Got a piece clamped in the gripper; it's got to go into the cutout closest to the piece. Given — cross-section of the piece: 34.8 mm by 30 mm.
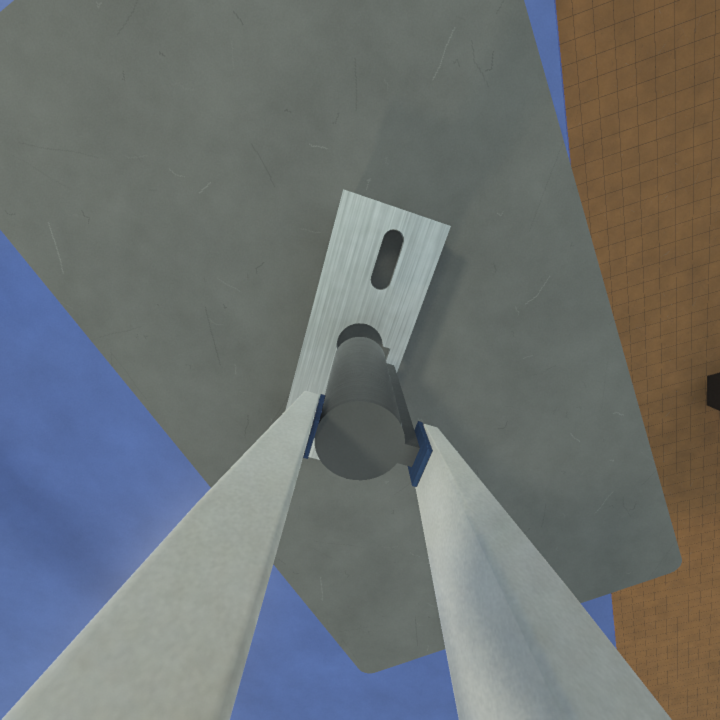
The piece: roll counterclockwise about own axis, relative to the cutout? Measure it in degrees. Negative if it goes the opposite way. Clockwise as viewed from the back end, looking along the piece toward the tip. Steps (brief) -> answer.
Across its tip, its midline runs from x=330, y=353 to x=388, y=370
Matched to the cutout, that would run from x=330, y=353 to x=388, y=370
So it's rolled about 0°
Final answer: 0
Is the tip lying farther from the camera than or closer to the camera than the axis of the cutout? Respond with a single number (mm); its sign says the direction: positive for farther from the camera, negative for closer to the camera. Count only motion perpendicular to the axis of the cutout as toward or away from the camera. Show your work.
Tip at x=359, y=361, cutout at x=359, y=345
Gap along the axis ≈ 29.3 mm
Pushed straight in, it lands at x=359, y=347
Its miss has a component of 1.9 px farther from the camera
Scale that way ≈ 1.45 px/mm
Offset = 1.9 / 1.45 = 1.3 mm
Final answer: +1.3
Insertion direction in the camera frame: [0.00, -0.31, 0.95]
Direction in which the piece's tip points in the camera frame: [0.00, -0.31, 0.95]
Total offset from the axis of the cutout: 1.3 mm
